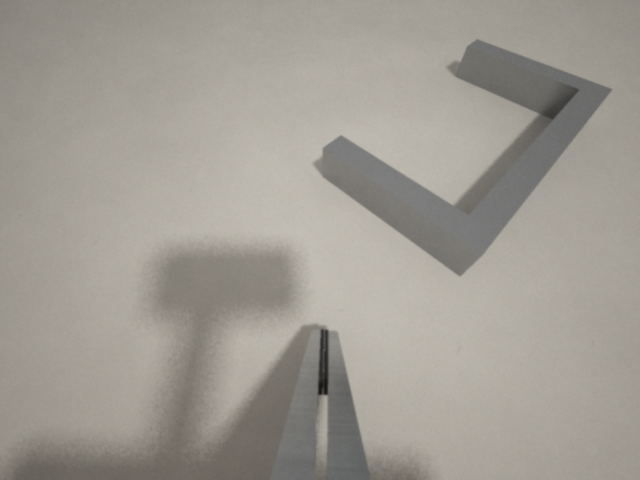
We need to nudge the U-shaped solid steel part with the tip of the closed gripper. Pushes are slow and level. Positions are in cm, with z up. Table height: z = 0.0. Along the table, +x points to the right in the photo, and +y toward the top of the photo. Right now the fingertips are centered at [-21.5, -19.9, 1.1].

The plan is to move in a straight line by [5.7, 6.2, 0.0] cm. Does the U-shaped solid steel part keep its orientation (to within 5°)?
Yes.

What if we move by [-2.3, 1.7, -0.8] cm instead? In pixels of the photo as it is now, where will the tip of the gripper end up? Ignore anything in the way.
[271, 300]
